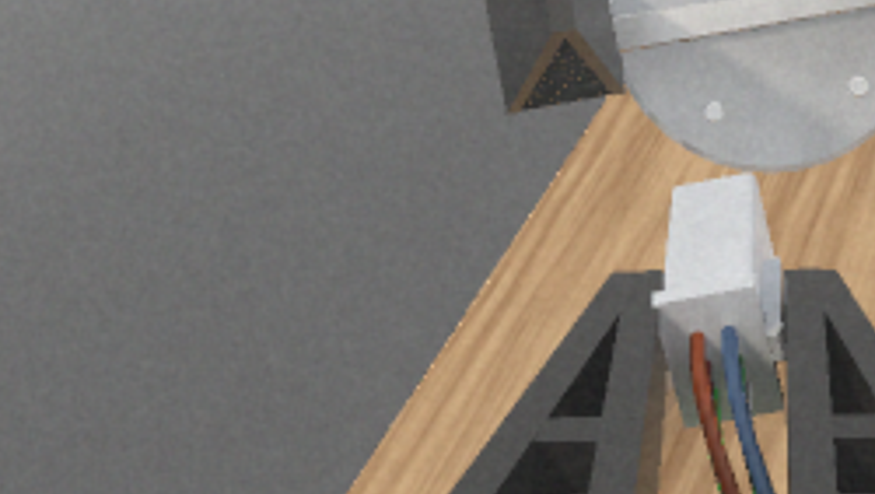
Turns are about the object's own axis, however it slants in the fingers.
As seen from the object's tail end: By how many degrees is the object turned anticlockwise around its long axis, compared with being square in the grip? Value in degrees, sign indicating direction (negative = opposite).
11.1
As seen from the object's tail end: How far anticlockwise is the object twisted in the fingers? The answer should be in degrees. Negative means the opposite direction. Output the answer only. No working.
11.1
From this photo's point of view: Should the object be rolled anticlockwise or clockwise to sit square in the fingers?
clockwise
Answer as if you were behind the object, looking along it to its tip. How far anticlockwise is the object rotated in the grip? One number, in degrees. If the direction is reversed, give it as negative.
11.1
